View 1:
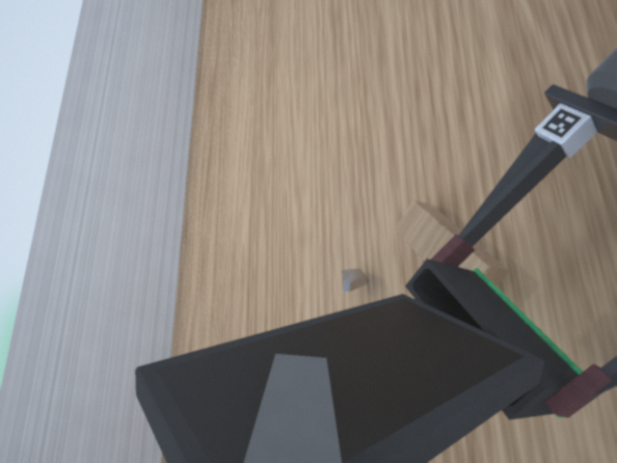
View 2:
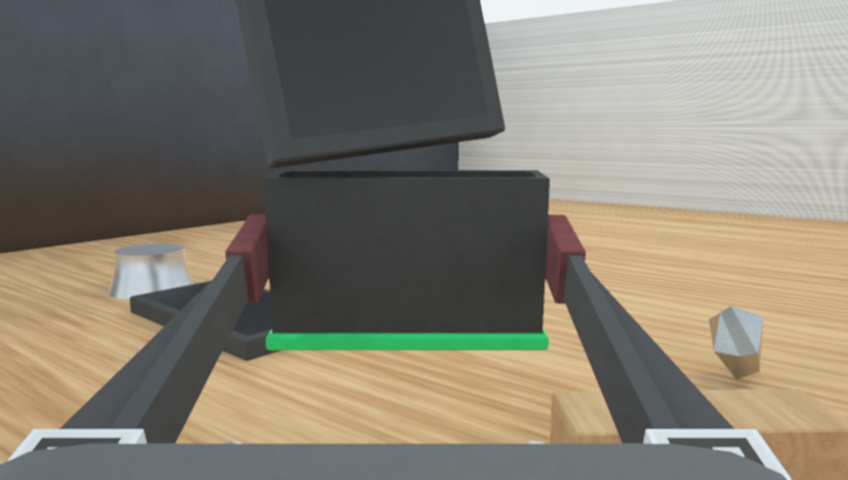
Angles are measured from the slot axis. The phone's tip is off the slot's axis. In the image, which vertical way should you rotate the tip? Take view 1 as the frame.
Down

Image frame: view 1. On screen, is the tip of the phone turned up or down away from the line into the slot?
up

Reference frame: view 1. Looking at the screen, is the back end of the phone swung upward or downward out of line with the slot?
downward

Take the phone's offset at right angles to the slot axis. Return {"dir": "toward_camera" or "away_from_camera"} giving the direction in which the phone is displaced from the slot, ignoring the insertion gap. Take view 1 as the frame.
{"dir": "toward_camera"}

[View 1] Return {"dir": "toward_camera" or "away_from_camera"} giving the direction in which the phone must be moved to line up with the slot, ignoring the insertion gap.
{"dir": "away_from_camera"}

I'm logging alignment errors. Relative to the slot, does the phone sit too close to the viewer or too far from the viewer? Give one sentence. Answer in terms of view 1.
It sits too close to the viewer.

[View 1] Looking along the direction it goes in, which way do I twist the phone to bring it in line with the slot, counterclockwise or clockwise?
Twist it 22.9° clockwise.

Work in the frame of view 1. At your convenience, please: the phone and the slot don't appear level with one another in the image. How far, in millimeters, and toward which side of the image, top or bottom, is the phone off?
Toward the bottom, 1.8 mm

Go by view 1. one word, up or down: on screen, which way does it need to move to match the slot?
up
